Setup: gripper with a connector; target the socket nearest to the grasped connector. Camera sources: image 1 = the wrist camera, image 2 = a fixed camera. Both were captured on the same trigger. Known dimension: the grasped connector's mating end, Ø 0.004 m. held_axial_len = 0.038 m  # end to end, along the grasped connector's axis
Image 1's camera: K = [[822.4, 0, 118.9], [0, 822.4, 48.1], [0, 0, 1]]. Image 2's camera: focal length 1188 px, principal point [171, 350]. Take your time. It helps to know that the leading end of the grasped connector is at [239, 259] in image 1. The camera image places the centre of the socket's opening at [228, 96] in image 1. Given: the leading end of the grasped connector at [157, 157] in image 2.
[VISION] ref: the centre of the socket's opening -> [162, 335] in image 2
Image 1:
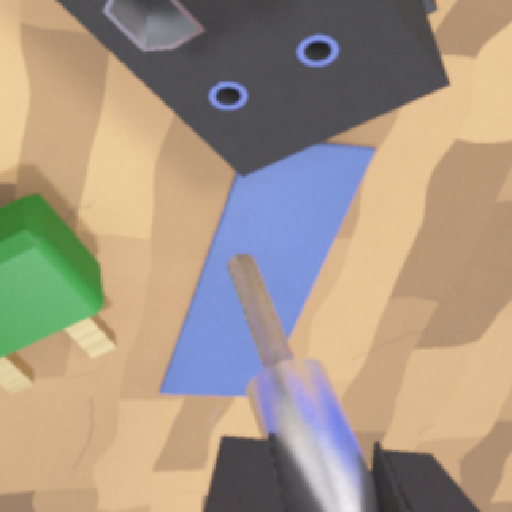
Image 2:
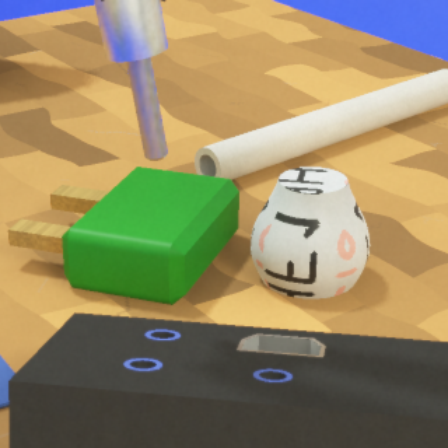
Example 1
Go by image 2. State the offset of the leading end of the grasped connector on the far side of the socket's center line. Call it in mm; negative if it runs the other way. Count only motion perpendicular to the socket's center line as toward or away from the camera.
0.6

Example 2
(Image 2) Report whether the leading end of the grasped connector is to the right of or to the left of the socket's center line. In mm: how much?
1.8 mm left

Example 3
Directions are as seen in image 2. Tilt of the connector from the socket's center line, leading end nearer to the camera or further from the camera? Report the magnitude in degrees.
11.3° further

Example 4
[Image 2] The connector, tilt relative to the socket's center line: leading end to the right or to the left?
Right

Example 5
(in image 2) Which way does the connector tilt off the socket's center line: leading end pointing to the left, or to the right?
Right
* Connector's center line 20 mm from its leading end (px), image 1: [291, 396]
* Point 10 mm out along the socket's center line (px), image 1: [229, 140]
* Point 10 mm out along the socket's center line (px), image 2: [164, 279]
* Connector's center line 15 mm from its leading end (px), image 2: [140, 70]
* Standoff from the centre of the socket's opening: 30.6 mm
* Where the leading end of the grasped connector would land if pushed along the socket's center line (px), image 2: [152, 333]
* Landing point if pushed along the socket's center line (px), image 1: [233, 103]

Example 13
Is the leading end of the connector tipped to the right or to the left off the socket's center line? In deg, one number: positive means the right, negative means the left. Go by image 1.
-16.1

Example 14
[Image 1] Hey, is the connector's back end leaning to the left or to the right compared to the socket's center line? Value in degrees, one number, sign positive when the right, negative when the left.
16.1
